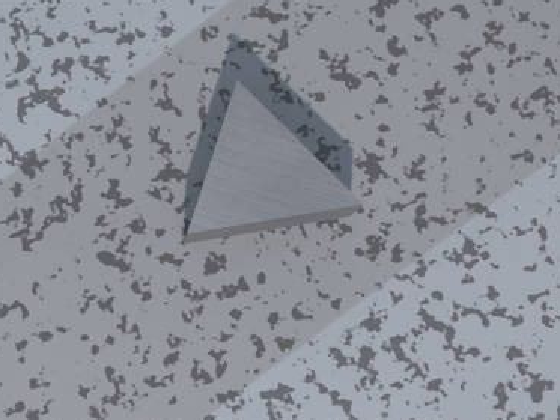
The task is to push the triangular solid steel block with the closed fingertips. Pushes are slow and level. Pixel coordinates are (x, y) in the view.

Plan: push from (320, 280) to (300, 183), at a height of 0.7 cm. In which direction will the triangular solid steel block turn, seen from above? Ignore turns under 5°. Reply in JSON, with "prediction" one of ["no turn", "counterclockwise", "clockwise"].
{"prediction": "counterclockwise"}
